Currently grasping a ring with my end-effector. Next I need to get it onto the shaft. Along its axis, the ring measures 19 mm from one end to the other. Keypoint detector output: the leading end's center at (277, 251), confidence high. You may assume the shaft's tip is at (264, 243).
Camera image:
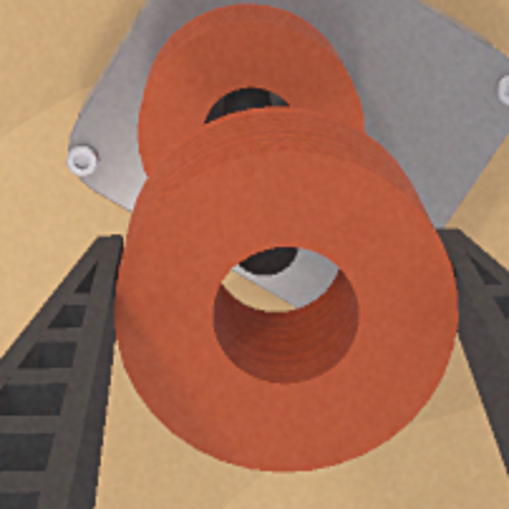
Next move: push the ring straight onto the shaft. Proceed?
Yes. It's lined up and straight, so guide it straight on.
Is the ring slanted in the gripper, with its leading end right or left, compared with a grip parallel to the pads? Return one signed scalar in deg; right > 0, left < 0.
0
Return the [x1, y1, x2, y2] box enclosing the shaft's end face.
[230, 210, 299, 276]
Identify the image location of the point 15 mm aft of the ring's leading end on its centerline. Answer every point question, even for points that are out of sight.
(283, 301)
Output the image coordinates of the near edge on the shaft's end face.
(260, 210)
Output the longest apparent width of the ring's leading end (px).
301 px
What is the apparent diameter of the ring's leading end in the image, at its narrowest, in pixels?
282 px
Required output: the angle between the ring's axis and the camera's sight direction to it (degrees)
25°
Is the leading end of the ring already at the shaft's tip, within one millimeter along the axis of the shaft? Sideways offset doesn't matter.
yes
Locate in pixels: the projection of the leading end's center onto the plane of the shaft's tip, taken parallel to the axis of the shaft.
(276, 250)
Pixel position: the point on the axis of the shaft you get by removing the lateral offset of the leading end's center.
(264, 244)
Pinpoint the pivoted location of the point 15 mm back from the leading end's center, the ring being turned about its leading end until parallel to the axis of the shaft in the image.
(284, 300)
